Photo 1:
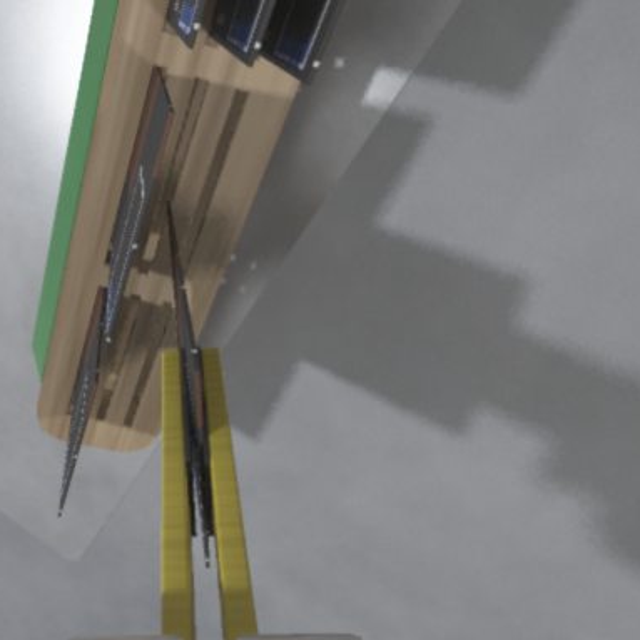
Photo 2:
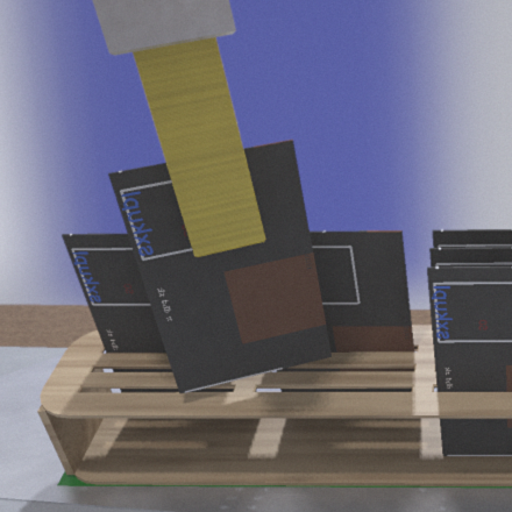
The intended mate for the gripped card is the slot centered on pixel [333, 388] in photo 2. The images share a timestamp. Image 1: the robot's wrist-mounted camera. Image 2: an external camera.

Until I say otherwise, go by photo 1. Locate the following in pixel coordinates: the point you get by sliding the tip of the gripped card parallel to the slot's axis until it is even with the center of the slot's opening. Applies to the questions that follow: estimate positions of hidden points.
(173, 277)
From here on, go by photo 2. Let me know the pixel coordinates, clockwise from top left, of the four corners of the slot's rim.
(256, 385), (412, 385), (411, 391), (254, 391)
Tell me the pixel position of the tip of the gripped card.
(257, 374)
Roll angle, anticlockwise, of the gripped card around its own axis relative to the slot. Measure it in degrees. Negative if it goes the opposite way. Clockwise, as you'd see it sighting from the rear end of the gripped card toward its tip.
22
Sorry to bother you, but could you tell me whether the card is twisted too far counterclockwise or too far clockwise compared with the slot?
Counterclockwise
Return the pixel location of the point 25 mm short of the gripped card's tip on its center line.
(243, 319)
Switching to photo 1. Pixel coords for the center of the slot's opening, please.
(205, 197)
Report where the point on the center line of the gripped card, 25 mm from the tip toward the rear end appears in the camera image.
(180, 324)
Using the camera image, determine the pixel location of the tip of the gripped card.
(174, 284)
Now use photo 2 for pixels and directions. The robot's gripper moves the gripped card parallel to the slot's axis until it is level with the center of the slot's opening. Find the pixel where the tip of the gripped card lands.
(259, 385)
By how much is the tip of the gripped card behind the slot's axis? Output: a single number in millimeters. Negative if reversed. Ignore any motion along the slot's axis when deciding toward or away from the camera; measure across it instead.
10.1
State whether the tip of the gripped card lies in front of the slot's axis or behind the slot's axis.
Behind
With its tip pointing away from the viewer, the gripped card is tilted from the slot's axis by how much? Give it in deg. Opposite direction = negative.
0
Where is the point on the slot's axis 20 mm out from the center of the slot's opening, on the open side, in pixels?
(325, 344)
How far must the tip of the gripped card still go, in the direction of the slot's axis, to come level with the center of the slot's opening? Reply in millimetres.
5.1 mm
